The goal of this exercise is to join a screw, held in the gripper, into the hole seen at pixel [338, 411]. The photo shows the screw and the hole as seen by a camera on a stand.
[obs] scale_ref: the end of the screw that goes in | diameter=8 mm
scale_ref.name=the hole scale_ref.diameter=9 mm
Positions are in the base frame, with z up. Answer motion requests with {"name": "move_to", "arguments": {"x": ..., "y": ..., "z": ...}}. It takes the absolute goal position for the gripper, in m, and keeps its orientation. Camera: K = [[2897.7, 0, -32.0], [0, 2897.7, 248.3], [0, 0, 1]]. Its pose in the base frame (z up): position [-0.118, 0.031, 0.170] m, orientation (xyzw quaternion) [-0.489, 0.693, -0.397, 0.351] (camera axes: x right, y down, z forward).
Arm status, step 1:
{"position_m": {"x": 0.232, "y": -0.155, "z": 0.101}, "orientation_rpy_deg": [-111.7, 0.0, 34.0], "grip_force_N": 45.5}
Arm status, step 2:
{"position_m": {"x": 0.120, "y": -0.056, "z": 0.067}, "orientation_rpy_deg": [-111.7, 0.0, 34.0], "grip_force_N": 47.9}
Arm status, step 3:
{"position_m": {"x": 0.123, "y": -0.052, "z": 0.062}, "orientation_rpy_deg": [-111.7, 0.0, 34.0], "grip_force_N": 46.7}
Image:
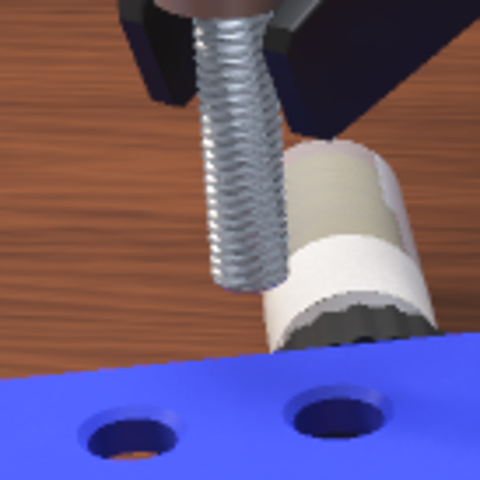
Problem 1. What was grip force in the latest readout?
46.7 N

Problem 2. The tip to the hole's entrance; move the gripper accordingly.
{"name": "move_to", "arguments": {"x": 0.115, "y": -0.057, "z": 0.049}}

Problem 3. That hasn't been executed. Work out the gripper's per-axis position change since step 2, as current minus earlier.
{"x": 0.003, "y": 0.004, "z": -0.005}

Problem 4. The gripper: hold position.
{"name": "move_to", "arguments": {"x": 0.123, "y": -0.052, "z": 0.062}}
